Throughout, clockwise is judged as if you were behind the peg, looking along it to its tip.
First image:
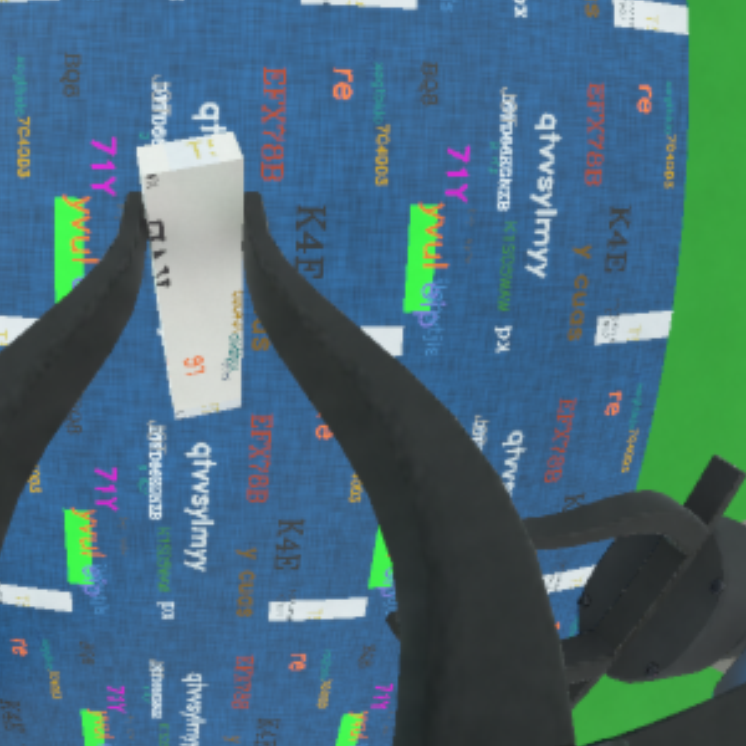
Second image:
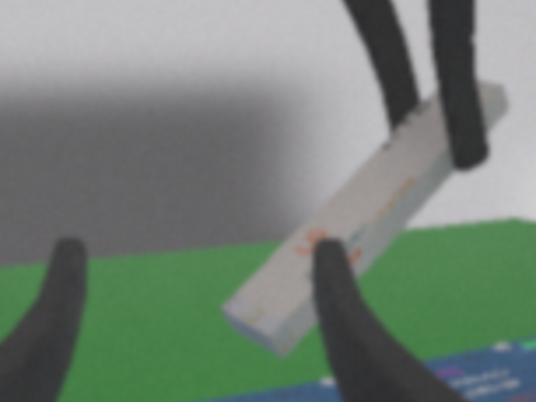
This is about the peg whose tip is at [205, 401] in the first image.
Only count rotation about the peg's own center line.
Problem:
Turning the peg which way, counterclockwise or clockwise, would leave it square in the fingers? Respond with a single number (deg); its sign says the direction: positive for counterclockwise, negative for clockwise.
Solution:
-12
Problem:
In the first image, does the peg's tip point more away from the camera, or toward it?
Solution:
away
